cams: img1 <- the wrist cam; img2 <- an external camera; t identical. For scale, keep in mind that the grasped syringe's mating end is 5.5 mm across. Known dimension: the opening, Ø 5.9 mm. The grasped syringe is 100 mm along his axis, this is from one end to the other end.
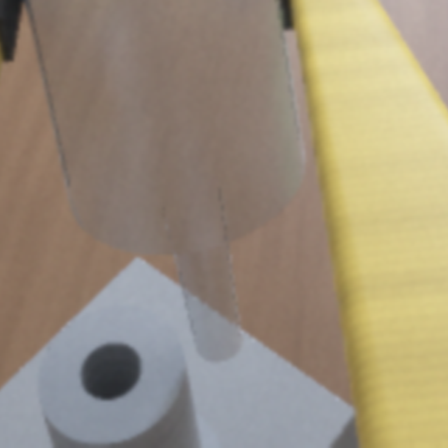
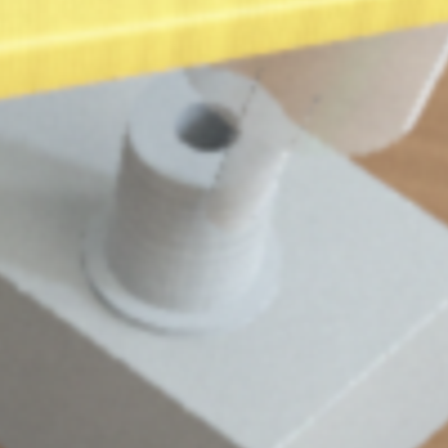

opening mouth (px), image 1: (111, 370)
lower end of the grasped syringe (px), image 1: (219, 343)
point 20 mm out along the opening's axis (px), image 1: (73, 216)
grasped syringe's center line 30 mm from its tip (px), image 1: (165, 61)
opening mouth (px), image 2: (207, 127)
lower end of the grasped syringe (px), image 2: (228, 212)
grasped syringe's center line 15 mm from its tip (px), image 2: (285, 92)
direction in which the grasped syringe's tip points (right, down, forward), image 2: [-0.15, 0.54, 0.83]
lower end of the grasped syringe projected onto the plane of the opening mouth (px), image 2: (227, 217)
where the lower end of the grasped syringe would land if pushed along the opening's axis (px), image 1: (219, 347)

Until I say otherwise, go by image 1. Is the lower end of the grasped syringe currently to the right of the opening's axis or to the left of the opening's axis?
right

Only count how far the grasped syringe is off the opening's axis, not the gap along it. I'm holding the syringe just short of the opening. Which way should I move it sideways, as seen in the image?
Left.

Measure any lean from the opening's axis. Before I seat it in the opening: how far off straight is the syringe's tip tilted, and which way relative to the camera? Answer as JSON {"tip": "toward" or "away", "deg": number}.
{"tip": "toward", "deg": 10}

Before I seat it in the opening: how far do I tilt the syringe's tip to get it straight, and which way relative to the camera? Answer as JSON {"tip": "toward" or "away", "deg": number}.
{"tip": "away", "deg": 10}

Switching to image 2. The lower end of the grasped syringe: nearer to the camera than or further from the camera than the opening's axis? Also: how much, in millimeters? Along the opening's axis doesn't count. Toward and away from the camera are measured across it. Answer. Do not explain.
nearer, 9.9 mm

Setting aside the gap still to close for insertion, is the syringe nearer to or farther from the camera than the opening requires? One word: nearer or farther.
nearer

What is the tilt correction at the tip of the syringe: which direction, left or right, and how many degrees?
Right, 10°

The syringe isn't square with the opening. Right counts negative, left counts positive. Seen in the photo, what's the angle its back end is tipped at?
-10°
